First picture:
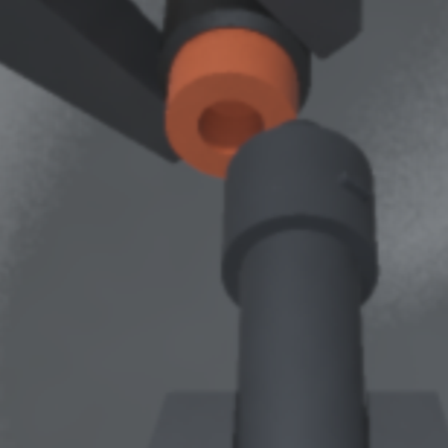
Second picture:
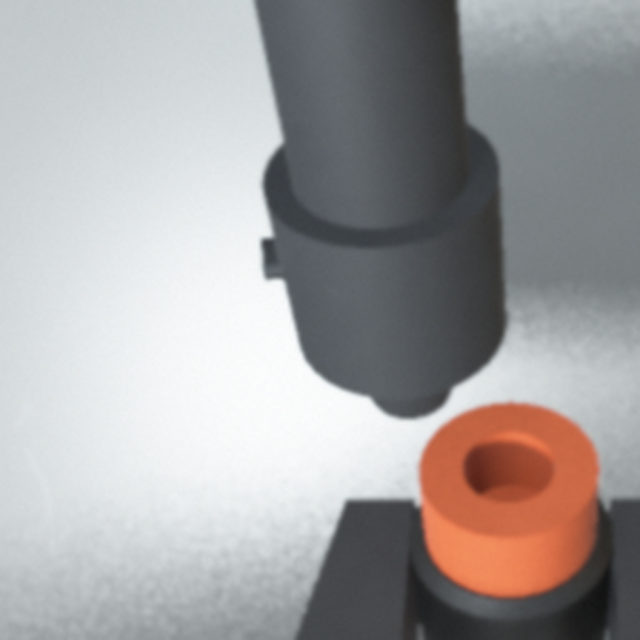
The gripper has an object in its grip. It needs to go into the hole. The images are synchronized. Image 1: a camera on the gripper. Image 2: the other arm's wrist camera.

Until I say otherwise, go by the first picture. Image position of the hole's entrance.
[231, 127]

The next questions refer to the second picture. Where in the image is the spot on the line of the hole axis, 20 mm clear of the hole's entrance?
[501, 259]

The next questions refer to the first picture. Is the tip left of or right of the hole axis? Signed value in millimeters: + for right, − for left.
7

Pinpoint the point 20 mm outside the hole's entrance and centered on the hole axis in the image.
[222, 260]

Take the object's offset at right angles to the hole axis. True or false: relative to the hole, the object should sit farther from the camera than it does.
True

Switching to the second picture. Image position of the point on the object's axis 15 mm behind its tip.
[388, 224]

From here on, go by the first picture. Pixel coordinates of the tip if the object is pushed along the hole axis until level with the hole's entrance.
[299, 108]

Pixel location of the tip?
[298, 142]

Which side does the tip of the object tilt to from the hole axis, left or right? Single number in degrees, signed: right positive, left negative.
-1

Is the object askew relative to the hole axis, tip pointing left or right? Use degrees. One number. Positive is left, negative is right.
1

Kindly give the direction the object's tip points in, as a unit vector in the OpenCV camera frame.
[-0.01, -0.82, 0.58]

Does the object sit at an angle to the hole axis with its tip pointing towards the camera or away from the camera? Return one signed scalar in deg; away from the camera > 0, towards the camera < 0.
0

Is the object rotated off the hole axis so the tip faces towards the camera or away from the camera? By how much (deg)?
0°

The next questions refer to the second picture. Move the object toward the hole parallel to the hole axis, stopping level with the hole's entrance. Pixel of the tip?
[417, 441]

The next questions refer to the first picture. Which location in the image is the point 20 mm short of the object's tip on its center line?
[300, 283]

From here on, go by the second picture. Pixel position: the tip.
[411, 391]

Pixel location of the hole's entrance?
[508, 467]

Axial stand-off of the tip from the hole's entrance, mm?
6 mm

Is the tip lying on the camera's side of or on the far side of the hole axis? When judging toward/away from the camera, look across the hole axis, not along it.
Far side

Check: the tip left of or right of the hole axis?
Left
